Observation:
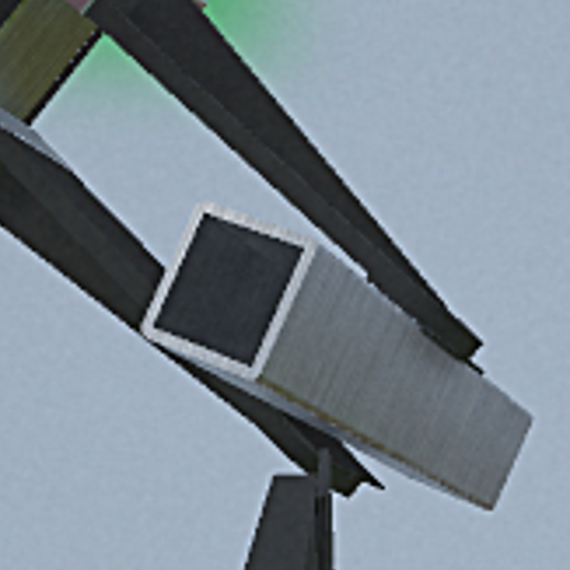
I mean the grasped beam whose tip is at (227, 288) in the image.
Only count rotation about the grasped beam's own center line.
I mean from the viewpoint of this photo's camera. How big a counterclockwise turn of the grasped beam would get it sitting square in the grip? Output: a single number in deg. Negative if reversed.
-20
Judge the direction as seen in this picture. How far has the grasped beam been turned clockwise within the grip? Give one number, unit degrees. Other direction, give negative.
-20
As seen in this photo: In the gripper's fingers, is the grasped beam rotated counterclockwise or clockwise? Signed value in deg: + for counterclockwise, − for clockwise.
+20
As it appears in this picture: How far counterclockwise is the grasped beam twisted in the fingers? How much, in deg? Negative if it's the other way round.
+20
